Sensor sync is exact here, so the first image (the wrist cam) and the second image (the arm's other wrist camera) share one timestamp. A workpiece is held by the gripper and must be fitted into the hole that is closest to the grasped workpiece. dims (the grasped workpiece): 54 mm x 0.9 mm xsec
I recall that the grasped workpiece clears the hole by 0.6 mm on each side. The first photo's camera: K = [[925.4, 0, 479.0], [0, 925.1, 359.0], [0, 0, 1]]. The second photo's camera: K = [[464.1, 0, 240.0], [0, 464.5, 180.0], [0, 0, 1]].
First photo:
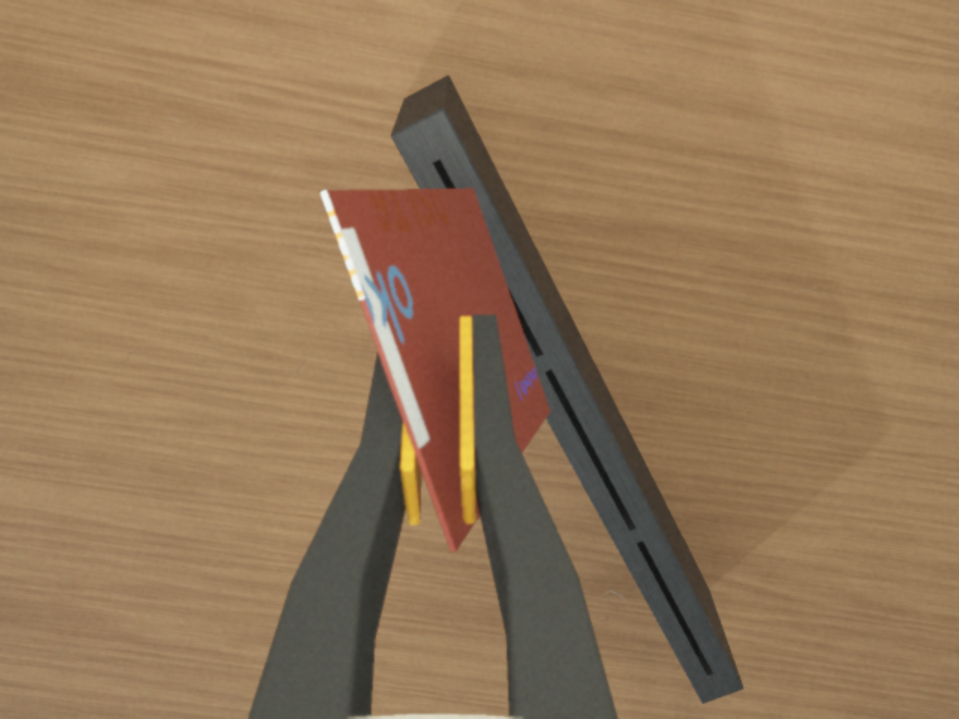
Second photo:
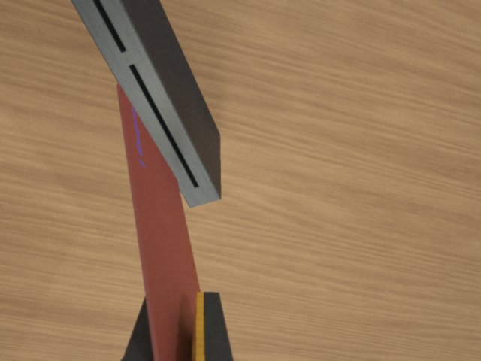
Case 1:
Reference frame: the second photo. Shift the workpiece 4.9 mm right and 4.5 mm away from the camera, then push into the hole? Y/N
No. Tilt the workpiece's tail end 15.2 degrees left and 13.7 degrees toward the camera, pivoting on its leading end. Twist it 5.5 degrees counterclockwise, as seen from its tail end. Then make that move, and slide it straight in.
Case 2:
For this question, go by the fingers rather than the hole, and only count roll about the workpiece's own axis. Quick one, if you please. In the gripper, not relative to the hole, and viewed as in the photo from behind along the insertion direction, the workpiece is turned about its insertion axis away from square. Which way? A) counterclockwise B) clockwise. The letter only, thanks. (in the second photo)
A
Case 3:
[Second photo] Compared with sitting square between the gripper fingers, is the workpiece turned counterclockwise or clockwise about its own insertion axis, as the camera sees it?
Counterclockwise
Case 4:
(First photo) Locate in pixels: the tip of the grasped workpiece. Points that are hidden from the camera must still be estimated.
[510, 301]
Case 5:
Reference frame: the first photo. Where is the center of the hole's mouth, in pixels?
[490, 263]
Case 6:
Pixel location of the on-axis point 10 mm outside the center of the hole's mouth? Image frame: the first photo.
[491, 278]
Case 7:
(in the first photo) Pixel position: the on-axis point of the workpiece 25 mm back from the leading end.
[486, 316]
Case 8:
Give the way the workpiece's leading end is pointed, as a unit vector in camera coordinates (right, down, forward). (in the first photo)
[0.23, -0.18, 0.96]
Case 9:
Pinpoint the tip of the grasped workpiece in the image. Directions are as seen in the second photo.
[151, 139]
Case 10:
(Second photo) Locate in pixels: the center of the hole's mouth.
[167, 132]
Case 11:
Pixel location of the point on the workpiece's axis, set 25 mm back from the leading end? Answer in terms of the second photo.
[163, 203]
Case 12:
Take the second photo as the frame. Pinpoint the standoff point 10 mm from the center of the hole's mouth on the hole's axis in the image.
[165, 148]
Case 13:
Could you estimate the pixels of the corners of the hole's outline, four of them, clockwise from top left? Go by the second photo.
[128, 66], [134, 64], [199, 185], [194, 187]
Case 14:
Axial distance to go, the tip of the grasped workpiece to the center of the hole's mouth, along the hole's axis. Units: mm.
12.1 mm
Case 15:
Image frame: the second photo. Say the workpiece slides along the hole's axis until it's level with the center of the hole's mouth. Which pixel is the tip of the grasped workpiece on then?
[155, 119]
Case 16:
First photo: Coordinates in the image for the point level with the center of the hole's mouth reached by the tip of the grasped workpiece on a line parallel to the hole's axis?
[509, 282]
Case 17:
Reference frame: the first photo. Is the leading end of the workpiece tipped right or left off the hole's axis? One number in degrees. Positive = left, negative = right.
-12.5
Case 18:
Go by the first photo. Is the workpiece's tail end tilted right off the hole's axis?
no
